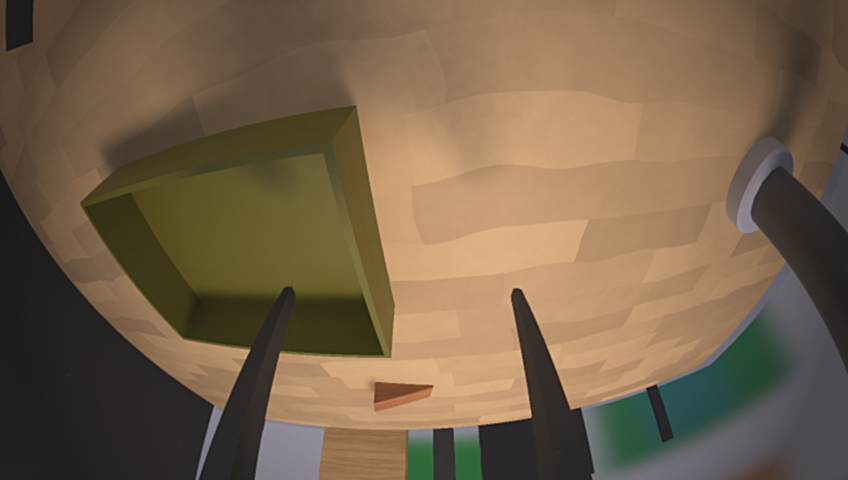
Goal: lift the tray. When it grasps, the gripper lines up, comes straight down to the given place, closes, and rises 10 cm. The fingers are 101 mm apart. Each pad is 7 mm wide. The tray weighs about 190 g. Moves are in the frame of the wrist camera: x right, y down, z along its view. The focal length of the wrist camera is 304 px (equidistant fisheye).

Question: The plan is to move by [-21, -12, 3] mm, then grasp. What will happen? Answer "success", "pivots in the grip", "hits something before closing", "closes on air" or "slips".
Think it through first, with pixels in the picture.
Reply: Open fingertips: [259, 263] and [466, 266]
Their height above the table: 49 mm
Way in: clear.
Between the pads: nothing. They close 3 mm short of it.
Answer: closes on air

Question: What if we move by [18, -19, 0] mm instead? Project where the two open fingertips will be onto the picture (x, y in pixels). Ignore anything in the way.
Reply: [329, 249] and [549, 249]

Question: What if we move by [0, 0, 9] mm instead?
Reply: [301, 287] and [506, 288]

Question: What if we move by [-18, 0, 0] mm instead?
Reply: [262, 289] and [473, 293]

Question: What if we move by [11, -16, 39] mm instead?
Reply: [338, 252] and [511, 252]

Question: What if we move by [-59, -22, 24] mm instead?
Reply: [224, 241] and [386, 242]

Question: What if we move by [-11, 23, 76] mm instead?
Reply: [324, 303] and [465, 305]

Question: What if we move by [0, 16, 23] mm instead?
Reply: [312, 312] and [498, 314]

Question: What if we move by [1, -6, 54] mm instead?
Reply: [329, 267] and [489, 267]
